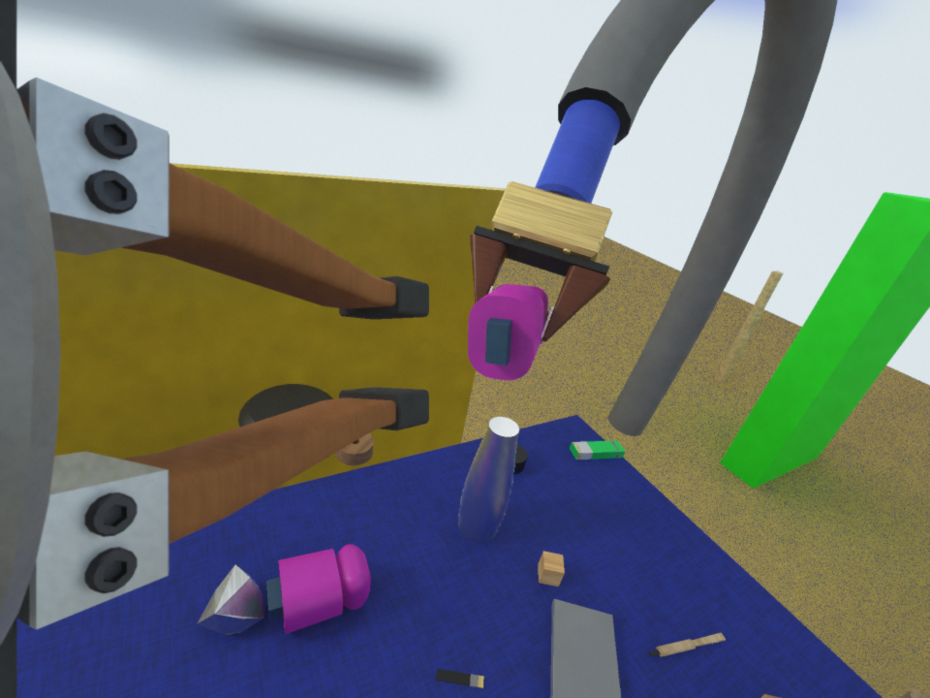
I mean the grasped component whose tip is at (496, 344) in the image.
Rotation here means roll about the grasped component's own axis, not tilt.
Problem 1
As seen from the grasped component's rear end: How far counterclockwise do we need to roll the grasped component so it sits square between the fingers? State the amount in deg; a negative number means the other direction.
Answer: 13

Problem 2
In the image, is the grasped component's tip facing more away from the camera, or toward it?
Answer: Toward

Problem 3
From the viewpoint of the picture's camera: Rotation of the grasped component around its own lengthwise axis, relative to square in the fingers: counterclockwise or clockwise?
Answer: Counterclockwise

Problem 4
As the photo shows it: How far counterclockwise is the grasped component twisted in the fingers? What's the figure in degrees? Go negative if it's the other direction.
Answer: 13
